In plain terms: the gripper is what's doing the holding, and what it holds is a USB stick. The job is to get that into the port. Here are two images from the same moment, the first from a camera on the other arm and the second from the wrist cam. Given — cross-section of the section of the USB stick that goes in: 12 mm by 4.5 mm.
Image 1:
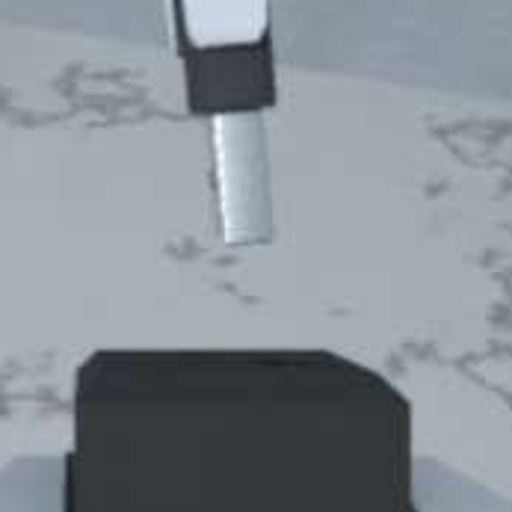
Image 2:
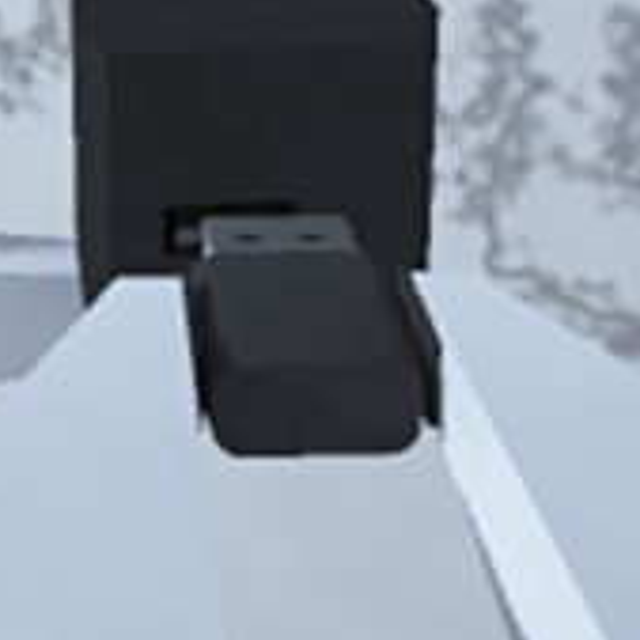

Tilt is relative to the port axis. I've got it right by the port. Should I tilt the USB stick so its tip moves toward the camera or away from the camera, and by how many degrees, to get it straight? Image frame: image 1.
Tip toward the camera, 5°

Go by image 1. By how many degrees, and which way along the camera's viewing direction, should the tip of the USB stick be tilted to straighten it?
5° toward the camera

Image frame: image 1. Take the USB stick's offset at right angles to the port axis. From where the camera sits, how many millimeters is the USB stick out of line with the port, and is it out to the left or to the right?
4.0 mm, to the left

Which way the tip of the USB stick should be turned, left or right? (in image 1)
It should be turned to the left.

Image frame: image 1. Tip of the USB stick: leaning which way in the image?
Right

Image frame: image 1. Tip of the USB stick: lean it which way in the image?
Left

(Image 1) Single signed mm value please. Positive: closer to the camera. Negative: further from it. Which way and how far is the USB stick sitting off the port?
-1.5

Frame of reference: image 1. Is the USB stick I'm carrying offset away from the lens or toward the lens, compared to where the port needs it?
It's offset away from the lens.
